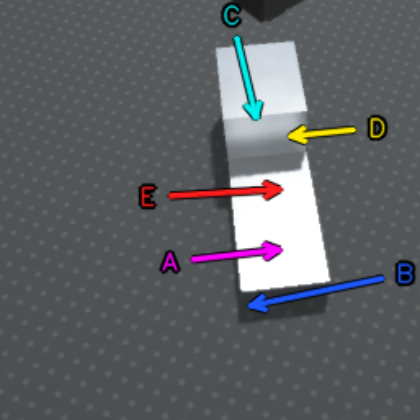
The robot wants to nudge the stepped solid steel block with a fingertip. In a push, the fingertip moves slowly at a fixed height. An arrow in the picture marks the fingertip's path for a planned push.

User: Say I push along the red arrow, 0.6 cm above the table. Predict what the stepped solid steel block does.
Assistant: It slides, and turns counterclockwise by about 30° (seen from above).
